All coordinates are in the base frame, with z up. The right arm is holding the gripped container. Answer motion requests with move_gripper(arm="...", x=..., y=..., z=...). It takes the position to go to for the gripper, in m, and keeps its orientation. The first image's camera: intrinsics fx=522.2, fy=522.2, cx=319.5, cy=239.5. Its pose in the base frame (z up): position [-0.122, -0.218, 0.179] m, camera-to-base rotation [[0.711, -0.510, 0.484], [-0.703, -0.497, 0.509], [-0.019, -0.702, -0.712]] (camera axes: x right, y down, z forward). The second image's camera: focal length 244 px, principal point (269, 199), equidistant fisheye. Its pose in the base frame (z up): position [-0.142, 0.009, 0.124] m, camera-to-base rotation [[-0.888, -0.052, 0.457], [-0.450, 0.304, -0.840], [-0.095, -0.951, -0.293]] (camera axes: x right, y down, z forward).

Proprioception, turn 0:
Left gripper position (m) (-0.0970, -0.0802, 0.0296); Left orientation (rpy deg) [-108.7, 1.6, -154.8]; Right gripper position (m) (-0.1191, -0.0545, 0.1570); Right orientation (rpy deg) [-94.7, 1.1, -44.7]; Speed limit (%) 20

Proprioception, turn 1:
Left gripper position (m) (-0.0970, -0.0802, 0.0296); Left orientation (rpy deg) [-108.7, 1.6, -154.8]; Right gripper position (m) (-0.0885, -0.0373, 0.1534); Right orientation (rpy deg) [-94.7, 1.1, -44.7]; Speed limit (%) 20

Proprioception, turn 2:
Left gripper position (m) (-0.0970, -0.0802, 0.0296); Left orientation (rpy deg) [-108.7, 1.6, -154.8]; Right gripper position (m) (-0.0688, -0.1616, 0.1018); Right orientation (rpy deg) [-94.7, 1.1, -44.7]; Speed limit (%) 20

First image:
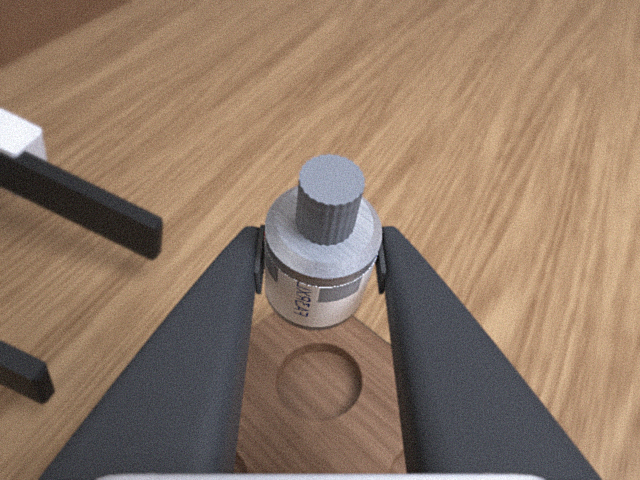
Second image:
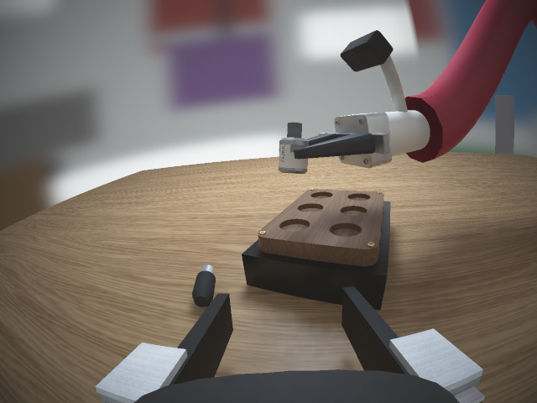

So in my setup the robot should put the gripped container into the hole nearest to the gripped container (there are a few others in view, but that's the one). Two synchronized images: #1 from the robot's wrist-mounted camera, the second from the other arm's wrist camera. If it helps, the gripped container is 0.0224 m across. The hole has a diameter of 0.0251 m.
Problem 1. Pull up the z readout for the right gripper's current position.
0.1018
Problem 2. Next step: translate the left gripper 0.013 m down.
move_gripper(arm="left", x=-0.0970, y=-0.0802, z=0.0166)
